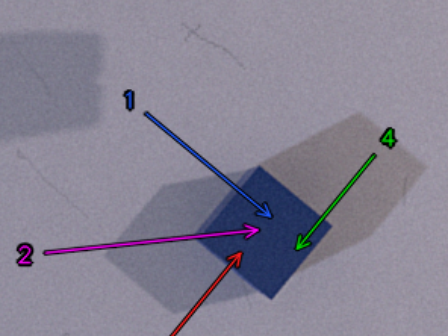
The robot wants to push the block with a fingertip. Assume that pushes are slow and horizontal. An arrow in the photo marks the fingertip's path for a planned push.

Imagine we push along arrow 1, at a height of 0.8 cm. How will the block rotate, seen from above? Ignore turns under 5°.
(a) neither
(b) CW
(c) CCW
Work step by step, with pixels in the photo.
The push goes from [146, 113] to [270, 216].
In the photo, it goes mostly right.
The center of mass is at [258, 231].
The push's line passes above the center of mass.
Pushing right, above the center of mass, turns it clockwise.
Answer: b
